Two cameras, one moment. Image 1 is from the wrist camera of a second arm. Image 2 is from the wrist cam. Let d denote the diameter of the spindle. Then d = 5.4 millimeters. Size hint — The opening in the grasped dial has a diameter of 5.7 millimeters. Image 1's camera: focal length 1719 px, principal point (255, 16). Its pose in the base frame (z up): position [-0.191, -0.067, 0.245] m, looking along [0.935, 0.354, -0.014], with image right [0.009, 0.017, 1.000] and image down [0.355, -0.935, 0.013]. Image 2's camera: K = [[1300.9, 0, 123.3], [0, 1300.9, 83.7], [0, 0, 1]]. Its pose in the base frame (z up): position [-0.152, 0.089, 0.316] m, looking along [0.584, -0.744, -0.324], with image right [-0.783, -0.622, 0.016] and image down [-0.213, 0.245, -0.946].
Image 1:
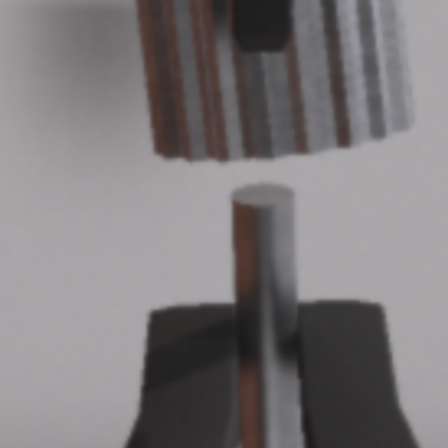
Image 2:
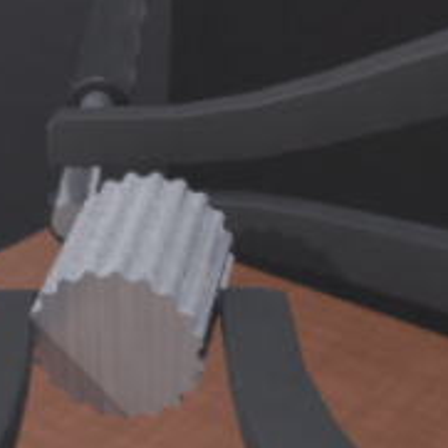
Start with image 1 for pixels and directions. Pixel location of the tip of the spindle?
(263, 194)

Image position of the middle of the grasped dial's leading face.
(284, 136)

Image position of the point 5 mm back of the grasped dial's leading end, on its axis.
(277, 70)

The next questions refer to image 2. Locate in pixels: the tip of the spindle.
(72, 221)

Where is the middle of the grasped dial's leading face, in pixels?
(154, 242)

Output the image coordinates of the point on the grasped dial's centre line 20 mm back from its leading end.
(117, 339)

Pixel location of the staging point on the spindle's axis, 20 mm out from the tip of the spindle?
(55, 299)

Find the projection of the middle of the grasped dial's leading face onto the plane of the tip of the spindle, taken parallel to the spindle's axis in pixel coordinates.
(156, 211)

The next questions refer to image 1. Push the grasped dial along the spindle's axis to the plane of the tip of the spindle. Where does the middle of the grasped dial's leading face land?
(287, 242)

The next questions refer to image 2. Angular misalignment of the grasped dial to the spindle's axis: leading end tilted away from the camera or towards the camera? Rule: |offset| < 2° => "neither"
towards

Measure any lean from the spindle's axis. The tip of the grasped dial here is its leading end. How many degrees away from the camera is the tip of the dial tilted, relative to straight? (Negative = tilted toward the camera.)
-6°

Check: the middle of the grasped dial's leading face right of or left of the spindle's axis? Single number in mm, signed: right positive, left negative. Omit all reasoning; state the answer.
11

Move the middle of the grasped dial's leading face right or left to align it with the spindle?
left

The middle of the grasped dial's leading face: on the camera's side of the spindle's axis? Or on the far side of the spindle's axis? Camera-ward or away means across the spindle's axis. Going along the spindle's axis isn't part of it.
camera's side

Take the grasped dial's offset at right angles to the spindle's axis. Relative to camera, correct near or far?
Far

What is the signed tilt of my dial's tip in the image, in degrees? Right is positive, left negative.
8°

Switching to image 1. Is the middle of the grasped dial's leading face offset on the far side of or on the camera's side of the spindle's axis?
camera's side

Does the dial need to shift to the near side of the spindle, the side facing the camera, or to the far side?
far
